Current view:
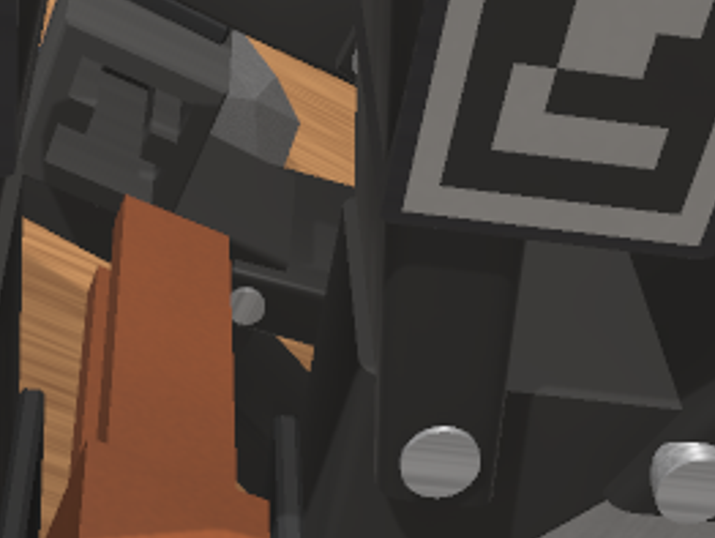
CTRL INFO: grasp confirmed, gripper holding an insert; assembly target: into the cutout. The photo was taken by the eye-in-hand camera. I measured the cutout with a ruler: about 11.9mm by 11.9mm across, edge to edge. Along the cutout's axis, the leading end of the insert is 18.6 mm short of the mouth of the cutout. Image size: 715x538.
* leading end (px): (157,260)
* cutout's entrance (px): (117,133)
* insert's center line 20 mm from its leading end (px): (153,372)
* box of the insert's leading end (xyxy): [101, 202, 214, 315]
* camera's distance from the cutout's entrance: 16.7 cm
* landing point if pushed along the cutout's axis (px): (168,157)
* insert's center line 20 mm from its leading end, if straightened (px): (144,391)
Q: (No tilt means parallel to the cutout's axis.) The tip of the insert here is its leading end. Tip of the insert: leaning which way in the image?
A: Left
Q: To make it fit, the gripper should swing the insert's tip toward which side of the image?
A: Right
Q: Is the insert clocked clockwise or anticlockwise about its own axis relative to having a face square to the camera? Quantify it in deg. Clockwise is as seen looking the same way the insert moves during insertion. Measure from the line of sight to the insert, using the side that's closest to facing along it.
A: 19° clockwise
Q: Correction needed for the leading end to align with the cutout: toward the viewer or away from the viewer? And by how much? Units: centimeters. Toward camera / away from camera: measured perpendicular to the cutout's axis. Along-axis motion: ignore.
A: 0.2 cm toward
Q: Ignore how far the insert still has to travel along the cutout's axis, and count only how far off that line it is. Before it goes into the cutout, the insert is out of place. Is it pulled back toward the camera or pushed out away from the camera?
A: Pushed out
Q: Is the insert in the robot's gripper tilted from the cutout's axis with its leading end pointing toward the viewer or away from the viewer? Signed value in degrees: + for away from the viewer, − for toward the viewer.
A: +6
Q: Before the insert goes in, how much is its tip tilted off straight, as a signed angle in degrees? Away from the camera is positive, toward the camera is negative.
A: +6°
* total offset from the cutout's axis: 0.6 cm
